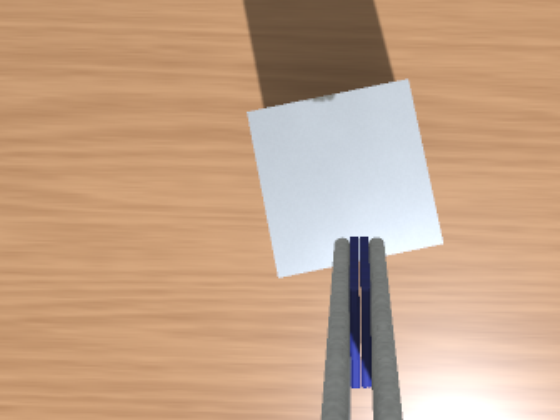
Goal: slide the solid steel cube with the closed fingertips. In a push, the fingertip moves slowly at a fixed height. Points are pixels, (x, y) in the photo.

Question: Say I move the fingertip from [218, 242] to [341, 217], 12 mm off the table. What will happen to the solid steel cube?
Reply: It slides, and turns counterclockwise by about 25° (seen from above).

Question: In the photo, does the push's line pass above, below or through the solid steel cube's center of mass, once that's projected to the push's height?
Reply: Below it

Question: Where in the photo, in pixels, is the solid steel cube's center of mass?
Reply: [345, 167]

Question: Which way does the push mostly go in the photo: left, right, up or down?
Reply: right
